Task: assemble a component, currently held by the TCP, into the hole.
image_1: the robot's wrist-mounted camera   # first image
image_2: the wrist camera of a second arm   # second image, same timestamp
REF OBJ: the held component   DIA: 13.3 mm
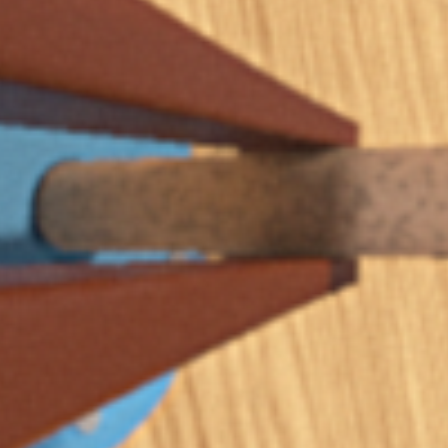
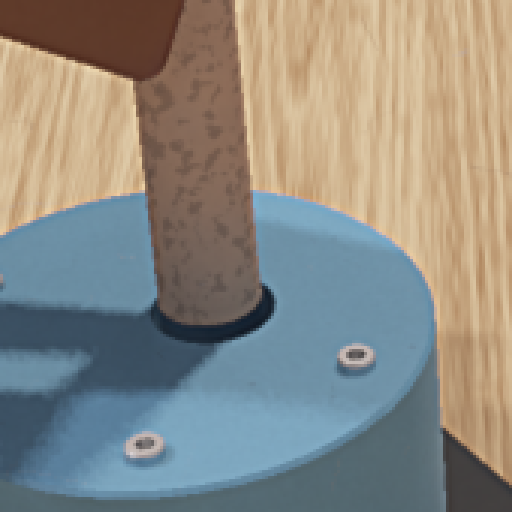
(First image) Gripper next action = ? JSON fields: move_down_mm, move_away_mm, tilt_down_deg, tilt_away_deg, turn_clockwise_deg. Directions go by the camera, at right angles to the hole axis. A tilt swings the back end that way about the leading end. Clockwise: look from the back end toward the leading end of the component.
{"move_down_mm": 1.0, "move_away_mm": 0.7, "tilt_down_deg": 0, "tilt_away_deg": 0, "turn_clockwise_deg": 0}

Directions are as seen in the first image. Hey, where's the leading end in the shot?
(72, 206)

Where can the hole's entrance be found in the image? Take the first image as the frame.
(71, 213)

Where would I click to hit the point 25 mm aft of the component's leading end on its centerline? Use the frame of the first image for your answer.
(191, 204)

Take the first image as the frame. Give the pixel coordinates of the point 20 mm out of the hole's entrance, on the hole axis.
(164, 212)

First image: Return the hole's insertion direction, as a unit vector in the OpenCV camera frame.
[-0.79, 0.00, 0.61]

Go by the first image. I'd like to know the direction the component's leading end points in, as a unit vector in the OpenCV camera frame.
[-0.79, 0.00, 0.61]

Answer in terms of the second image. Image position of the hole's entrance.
(213, 307)

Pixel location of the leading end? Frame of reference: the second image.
(209, 296)

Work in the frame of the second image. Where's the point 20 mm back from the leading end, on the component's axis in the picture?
(195, 161)

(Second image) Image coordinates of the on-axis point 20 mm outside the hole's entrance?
(199, 173)

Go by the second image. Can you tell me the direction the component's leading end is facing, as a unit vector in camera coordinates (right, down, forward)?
[0.06, 0.88, 0.48]

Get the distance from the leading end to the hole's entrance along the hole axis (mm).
1.1

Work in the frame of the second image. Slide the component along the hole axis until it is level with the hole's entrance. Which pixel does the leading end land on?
(210, 303)

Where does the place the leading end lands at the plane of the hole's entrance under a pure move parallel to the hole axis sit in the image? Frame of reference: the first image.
(67, 206)

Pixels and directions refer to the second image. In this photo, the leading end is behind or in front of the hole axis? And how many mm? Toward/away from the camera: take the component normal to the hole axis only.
1.2 mm behind

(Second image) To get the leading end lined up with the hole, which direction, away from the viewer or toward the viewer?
Toward
